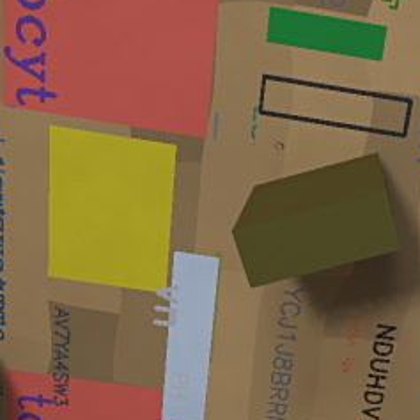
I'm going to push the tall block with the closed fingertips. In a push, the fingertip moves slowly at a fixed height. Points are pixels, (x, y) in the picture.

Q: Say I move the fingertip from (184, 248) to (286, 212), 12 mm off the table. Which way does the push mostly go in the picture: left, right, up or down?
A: right

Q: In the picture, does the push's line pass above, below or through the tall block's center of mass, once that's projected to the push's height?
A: Through it

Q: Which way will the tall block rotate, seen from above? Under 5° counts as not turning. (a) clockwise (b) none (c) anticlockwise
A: b
